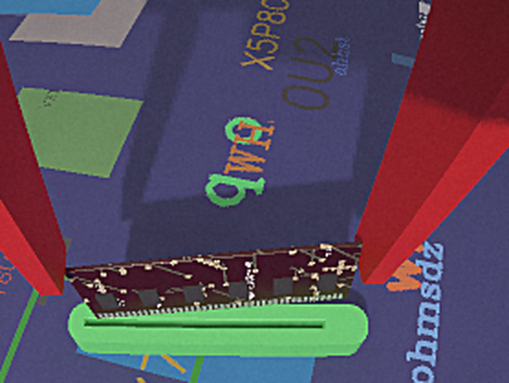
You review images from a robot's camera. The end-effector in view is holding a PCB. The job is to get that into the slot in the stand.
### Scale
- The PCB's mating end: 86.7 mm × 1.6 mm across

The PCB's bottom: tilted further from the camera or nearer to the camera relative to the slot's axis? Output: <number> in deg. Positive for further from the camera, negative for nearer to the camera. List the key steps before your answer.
If it were straight, the PCB would be seen about 24° from end-on
It's seen about 24° from end-on
Its upper end leans 24 - 24 = 0°
Final answer: 0
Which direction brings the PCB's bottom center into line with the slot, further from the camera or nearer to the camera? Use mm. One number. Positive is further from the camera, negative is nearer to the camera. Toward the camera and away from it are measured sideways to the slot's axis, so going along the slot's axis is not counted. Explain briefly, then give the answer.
Bottom at (220, 307), slot at (203, 323)
Gap along the axis ≈ 12.4 mm
Pushed straight in, it lands at (220, 321)
Its miss has a component of 1.7 px further from the camera
Scale that way ≈ 2.57 px/mm
Offset = 1.7 / 2.57 = 0.7 mm
Final answer: -0.7
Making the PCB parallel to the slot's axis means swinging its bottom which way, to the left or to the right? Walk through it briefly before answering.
Bottom at (220, 307)
30 mm back along its center line: (212, 265)
If it were straight, that would be at (220, 264)
The difference has a component of 8.1 px to the left
At about 3.45 px/mm, that's 8.1 / 3.45 = 2.3 mm
Its upper end leans asin(2.3 / 30) = 4° that way, so its bottom points to the right
Final answer: Left
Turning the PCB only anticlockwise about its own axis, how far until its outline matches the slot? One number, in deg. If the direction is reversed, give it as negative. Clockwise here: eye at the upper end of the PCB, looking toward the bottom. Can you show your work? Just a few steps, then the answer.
Across its bottom, its midline runs from (102, 316) to (341, 296)
Matched to the slot, that would run from (103, 309) to (341, 303)
So it's rolled about 4° anticlockwise
Final answer: -4
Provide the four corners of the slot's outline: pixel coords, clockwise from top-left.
(87, 317), (322, 320), (323, 327), (86, 325)
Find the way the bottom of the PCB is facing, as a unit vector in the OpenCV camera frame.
[0.13, 0.44, 0.89]
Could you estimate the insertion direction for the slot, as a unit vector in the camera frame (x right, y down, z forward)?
[0.05, 0.45, 0.89]
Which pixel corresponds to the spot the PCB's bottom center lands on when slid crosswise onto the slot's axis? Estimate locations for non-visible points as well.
(202, 309)
